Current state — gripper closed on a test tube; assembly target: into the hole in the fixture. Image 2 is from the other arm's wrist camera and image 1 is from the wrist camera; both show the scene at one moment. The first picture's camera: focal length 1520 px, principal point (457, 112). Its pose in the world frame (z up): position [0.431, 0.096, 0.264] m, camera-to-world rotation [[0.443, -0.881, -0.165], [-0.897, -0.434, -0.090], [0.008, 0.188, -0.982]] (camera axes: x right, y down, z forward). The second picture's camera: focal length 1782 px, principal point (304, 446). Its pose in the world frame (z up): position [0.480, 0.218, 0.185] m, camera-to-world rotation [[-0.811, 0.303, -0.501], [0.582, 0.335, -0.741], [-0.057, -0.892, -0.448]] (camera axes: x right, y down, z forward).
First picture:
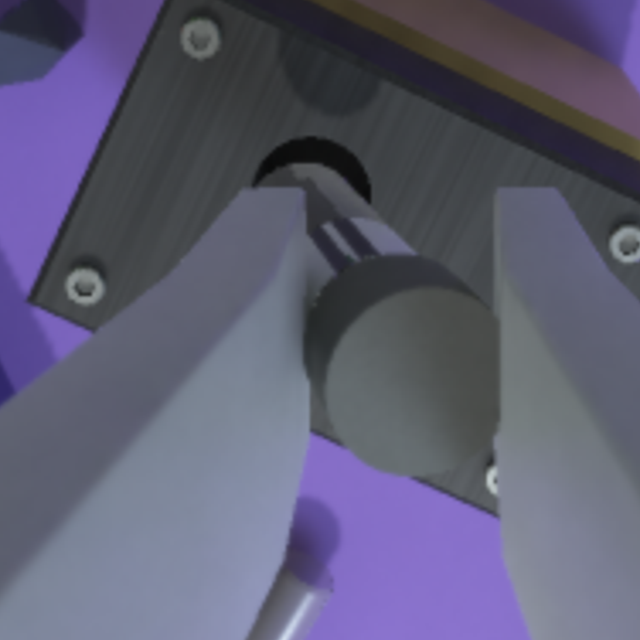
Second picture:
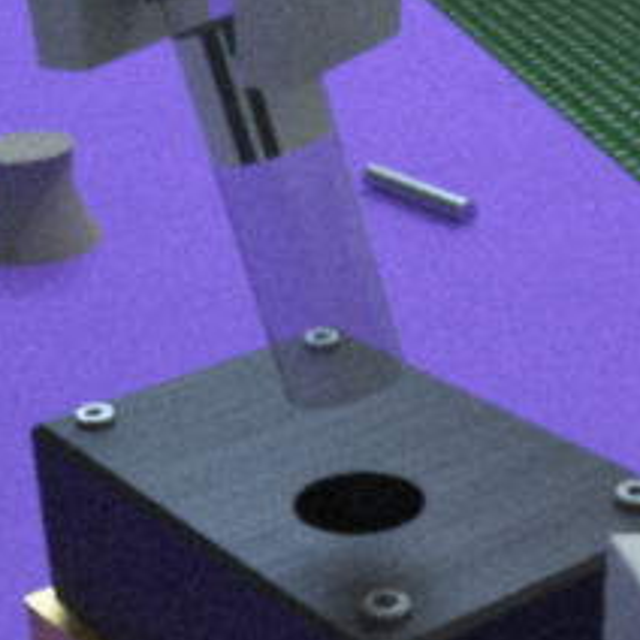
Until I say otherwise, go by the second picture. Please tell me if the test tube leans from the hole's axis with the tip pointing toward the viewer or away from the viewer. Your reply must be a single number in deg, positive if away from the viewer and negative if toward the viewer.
-7.3

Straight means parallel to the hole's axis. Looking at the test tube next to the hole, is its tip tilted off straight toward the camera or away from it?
Its tip is tilted off toward the camera.

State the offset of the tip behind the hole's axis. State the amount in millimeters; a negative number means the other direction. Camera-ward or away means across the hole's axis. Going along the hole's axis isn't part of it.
-0.8

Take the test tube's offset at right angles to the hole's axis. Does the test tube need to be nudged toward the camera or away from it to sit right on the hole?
Away from it

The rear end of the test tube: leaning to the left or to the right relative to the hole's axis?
left

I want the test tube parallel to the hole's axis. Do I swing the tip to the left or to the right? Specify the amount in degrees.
13.8° left
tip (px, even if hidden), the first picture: (300, 217)
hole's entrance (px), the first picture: (311, 195)
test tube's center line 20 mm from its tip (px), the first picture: (340, 271)
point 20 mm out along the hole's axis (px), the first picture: (294, 244)
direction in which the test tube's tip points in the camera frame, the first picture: [-0.28, -0.18, 0.94]
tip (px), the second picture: (348, 386)
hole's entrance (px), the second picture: (359, 502)
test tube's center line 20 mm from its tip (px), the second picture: (286, 189)
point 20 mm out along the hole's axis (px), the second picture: (350, 316)
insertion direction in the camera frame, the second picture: [0.06, 0.89, 0.45]
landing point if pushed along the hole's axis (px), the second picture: (354, 506)
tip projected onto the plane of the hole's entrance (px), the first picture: (311, 187)
